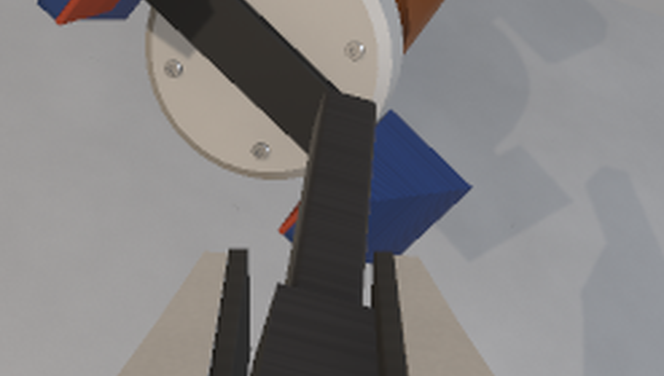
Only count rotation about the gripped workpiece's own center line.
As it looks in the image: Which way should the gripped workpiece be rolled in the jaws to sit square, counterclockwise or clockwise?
counterclockwise
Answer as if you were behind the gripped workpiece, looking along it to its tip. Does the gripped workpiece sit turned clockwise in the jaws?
yes
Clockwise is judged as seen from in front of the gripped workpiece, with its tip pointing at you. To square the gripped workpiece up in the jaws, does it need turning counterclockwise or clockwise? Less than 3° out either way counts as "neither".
clockwise
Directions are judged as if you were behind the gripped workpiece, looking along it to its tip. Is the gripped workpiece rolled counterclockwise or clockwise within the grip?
clockwise
